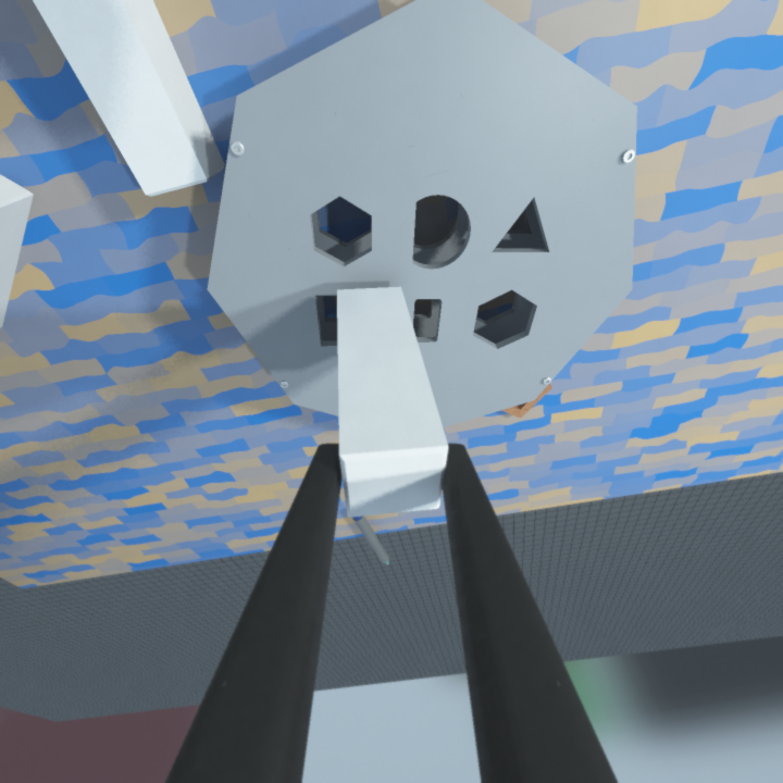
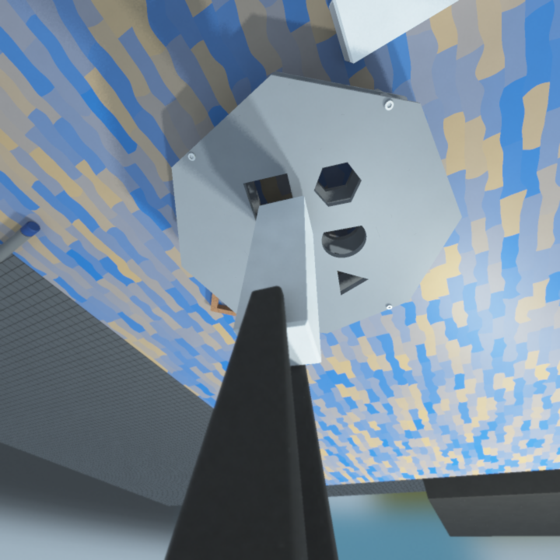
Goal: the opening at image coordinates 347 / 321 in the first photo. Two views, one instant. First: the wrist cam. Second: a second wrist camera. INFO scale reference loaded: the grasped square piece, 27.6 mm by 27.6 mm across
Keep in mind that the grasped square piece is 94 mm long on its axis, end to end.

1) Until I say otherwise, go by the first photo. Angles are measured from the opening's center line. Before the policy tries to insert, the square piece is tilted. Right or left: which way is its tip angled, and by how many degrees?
Left, 4 degrees

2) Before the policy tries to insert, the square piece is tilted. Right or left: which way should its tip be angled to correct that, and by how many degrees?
Right, 4 degrees

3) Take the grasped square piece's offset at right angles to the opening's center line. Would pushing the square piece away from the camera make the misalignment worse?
No

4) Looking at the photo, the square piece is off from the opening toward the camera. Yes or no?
Yes

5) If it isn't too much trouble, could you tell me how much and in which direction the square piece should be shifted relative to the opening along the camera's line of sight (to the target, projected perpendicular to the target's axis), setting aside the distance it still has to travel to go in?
9.0 mm away from the camera

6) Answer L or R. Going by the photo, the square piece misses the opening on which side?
R

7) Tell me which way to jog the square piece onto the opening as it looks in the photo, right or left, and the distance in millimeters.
Left, 10.7 millimeters
